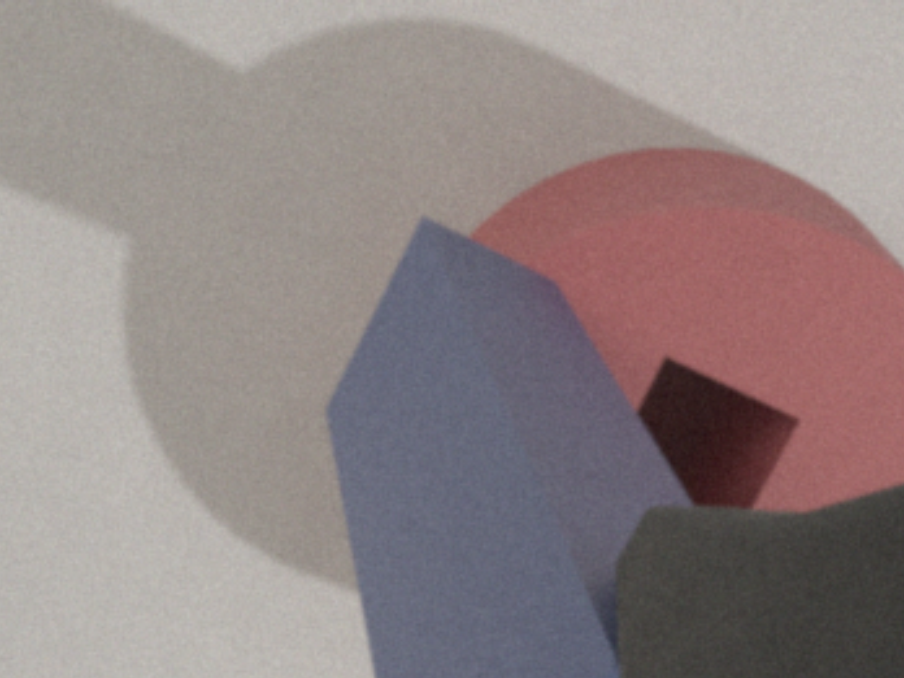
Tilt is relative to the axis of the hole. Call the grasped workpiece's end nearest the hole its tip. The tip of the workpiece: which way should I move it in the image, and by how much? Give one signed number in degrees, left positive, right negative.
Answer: -6°
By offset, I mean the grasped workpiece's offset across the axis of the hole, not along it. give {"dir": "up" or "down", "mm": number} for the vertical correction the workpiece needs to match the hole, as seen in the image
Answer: {"dir": "down", "mm": 14.2}
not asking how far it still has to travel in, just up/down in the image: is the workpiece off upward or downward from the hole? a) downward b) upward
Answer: b
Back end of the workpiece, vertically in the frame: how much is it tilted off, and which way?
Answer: 2°, down
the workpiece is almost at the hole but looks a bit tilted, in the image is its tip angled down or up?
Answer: its tip is angled up.
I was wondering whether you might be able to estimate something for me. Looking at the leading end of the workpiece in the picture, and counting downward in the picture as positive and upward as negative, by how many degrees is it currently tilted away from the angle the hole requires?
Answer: -2°
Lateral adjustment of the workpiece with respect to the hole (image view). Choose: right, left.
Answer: Right
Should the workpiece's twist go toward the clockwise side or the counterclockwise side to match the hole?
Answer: counterclockwise
